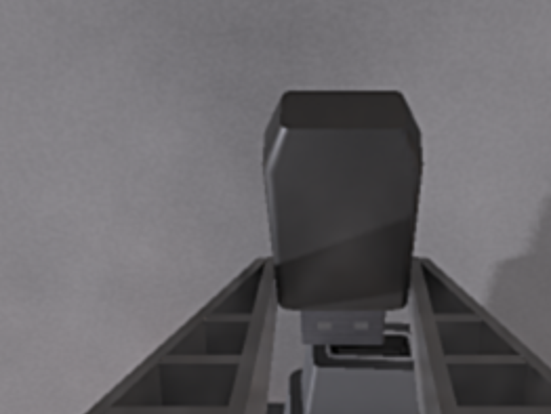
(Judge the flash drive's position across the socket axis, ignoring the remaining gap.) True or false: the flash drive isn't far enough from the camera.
True
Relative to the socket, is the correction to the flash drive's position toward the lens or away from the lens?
Away from the lens
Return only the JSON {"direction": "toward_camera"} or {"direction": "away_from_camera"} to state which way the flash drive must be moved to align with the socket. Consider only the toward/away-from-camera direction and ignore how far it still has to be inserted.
{"direction": "away_from_camera"}
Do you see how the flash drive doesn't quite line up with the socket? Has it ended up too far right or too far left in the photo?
It's ended up too far left.
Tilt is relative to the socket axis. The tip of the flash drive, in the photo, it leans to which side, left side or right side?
right
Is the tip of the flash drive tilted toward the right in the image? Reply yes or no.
yes
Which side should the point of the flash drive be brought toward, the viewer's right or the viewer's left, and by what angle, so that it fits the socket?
The viewer's left, 5°
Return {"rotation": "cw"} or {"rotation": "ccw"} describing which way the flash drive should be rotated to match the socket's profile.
{"rotation": "ccw"}
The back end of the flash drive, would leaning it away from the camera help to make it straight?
Yes
